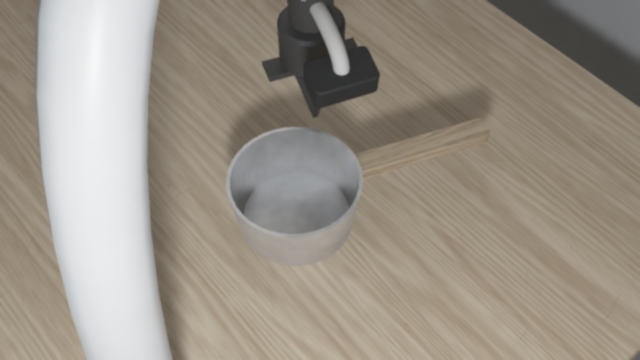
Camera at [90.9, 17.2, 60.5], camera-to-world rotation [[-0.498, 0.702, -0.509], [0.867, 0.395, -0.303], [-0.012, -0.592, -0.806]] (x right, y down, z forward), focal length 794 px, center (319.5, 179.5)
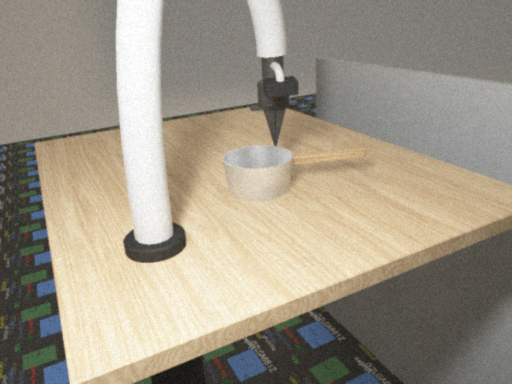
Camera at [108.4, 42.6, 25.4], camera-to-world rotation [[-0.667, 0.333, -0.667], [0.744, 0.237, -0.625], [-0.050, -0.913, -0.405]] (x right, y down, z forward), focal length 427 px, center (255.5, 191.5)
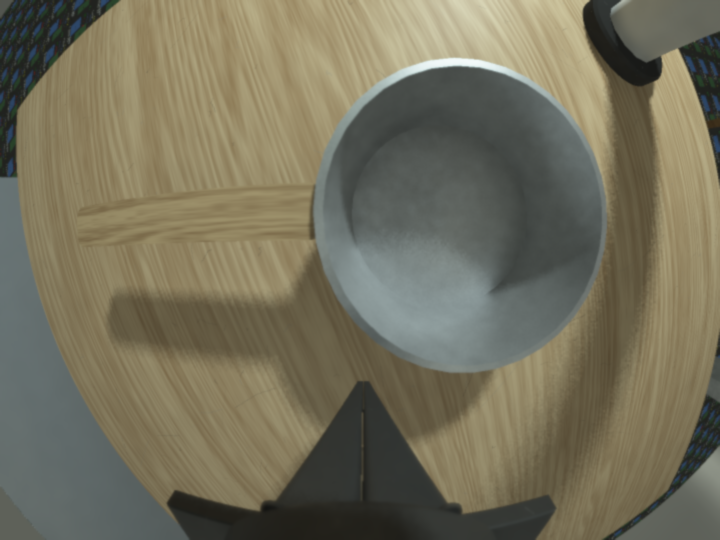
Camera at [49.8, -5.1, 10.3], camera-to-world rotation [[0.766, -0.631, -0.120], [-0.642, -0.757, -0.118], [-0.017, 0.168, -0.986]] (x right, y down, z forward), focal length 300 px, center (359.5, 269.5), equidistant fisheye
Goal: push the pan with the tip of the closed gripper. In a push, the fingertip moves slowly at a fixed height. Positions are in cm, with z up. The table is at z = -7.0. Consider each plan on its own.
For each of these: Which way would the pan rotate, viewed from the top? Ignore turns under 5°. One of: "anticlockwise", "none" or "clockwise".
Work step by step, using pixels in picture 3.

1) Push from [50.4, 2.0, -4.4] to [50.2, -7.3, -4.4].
Center of mass: [439, 214]
Path: [285, 108] to [400, 248]
Looking along the push, its line passes 2.6 cm right of the center of mass.
Pushing on the right turns it counterclockwise.
Answer: anticlockwise

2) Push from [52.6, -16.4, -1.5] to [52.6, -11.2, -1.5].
Center of mass: [439, 214]
Path: [548, 363] to [504, 289]
Looking along the push, its line passes 0.2 cm left of the center of mass.
That leaves almost no lever to turn it.
Answer: none

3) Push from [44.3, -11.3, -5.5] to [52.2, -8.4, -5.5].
Center of mass: [439, 214]
Path: [360, 363] to [438, 238]
Looking along the push, its line passes 0.8 cm right of the center of mass.
Pushing on the right turns it counterclockwise.
Answer: anticlockwise

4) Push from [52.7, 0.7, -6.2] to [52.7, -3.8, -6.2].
Center of mass: [439, 214]
Path: [337, 110] to [390, 167]
The line of the push goes through the center of mass.
That leaves almost no lever to turn it.
Answer: none

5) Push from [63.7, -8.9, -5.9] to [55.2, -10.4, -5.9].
Center of mass: [439, 214]
Path: [568, 135] to [495, 232]
Looking along the push, its line passes 3.4 cm left of the center of mass.
Pushing on the left turns it clockwise.
Answer: clockwise

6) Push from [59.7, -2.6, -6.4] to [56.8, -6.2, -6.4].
Center of mass: [439, 214]
Path: [463, 86] to [470, 158]
Looking along the push, its line passes 2.5 cm left of the center of mass.
Pushing on the left turns it clockwise.
Answer: clockwise
